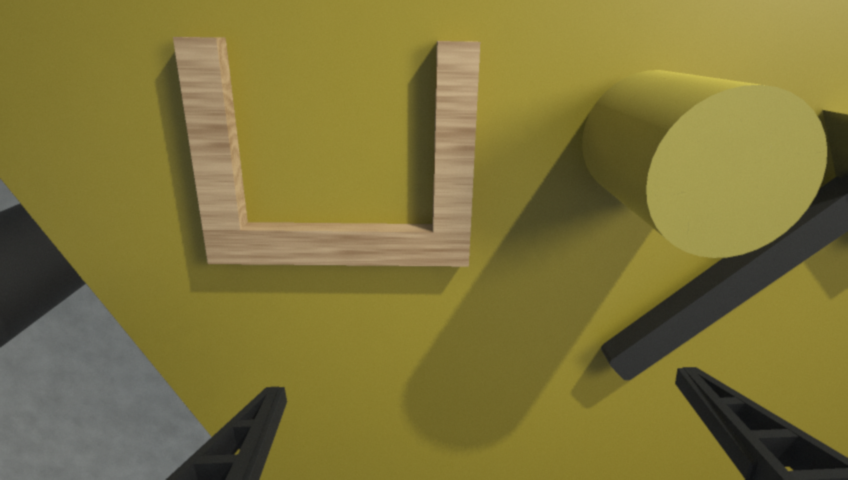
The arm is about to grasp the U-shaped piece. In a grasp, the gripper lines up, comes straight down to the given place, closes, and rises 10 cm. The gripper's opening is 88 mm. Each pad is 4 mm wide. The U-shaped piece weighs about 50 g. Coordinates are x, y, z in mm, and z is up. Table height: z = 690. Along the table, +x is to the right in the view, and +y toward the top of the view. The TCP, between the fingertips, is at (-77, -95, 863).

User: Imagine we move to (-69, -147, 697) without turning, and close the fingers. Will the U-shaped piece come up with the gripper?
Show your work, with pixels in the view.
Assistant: Open fingertips: (378, 278) and (534, 270)
Their height above the table: 7 mm
Way in: clear.
Between the pads: nothing. They close 5 mm to the side of it.
Answer: No.
